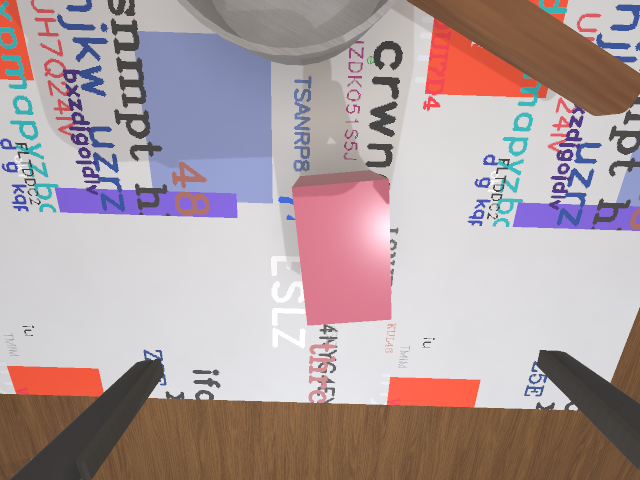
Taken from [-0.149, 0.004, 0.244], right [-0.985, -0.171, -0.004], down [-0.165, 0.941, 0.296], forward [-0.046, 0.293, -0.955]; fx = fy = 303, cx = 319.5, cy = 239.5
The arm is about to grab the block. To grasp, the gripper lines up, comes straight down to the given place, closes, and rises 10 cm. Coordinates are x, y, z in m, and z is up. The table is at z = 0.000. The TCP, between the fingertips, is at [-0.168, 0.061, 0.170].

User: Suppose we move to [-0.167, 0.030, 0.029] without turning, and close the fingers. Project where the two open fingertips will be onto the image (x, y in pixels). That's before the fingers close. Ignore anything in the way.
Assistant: [263, 191] and [417, 186]

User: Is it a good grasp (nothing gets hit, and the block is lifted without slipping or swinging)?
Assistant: Yes
